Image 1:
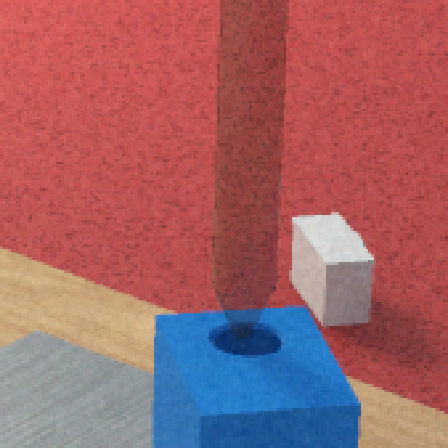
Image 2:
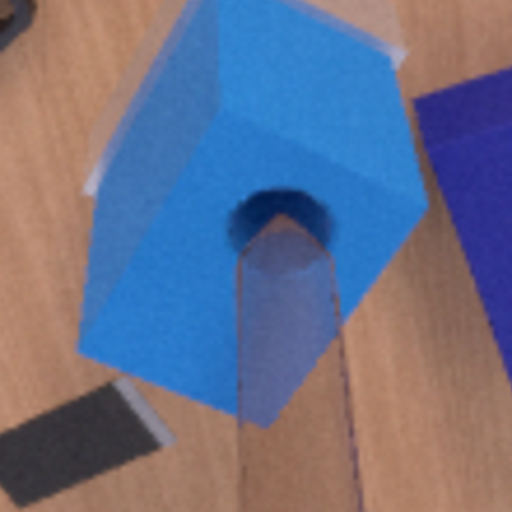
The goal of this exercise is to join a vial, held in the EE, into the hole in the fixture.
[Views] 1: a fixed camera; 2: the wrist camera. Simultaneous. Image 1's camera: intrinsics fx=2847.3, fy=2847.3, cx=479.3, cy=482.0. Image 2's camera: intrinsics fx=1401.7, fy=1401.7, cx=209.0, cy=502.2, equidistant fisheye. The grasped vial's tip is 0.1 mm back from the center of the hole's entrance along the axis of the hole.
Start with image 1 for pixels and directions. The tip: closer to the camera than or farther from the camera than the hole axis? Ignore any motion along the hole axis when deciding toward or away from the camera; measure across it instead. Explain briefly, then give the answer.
Image 1: tip at (242, 335), hole at (247, 338)
Image 2: tip at (281, 225), hole at (280, 235)
Let g be the gap along the axis, d the offset away from image 1's camera, and s the offset to the right in image 1
s ≈ -1.2 mm
In image 1 it looks 0.8 mm out along the axis: 0.9 g + 0.44 d = 0.8
In image 2 it looks -1.6 mm out along the axis: 0.54 g - 0.58 d + 0.61 s = -1.6
Solving: g = 0.1 mm, d = 1.6 mm
So: farther
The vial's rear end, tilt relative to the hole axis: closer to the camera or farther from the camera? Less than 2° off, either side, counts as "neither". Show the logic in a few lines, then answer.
Tip at (242, 335)
50 mm back along its center line: (249, 135)
If it were straight, that would be at (249, 135)
The difference has a component of 0.0 px closer to the camera
At about 1.69 px/mm, that's 0.0 / 1.69 = 0.0 mm
Its rear end leans asin(0.0 / 50) = 0° that way
So: neither
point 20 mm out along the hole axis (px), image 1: (250, 260)
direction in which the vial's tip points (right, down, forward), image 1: [-0.07, 0.87, 0.48]
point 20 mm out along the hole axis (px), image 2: (285, 310)
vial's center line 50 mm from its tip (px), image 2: (297, 435)
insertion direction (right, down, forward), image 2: [0.00, -0.69, 0.72]
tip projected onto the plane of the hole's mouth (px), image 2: (281, 224)
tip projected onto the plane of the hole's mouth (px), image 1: (242, 335)
